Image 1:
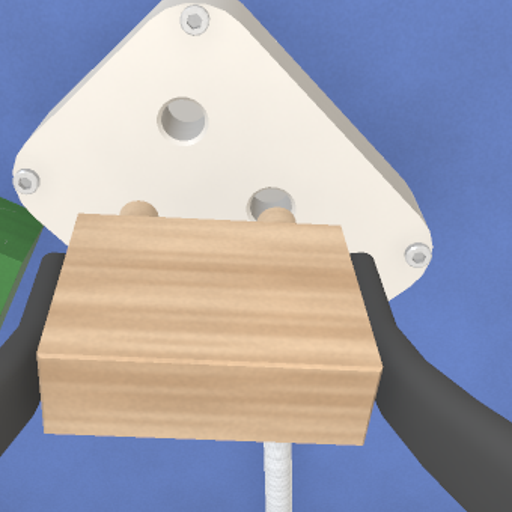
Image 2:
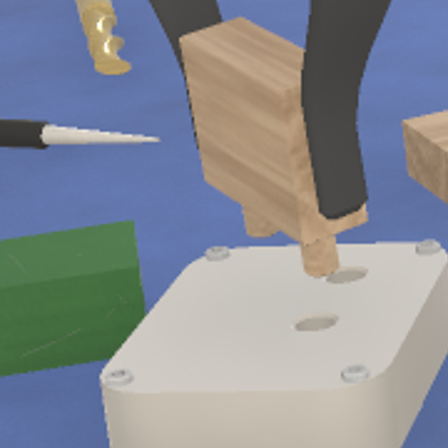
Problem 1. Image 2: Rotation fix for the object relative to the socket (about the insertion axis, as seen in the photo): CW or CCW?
CW
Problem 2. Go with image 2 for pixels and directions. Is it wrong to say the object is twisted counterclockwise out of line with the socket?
No
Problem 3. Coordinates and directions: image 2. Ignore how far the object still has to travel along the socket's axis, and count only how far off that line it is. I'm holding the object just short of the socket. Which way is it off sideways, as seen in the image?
Left.
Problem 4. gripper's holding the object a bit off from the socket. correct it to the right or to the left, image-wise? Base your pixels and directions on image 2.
to the right
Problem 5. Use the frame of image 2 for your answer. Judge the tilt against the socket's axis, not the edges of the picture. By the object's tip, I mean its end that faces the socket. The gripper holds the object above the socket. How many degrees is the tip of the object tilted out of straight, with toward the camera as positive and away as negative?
-5°
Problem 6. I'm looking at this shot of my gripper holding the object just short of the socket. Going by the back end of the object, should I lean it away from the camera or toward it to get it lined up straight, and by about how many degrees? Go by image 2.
Away from the camera, 5°
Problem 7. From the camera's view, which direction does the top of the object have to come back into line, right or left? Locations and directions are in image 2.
Right
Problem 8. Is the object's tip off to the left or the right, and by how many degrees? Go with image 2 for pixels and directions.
The right, 2°
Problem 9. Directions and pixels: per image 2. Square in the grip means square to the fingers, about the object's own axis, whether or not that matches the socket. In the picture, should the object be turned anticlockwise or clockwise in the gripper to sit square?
anticlockwise
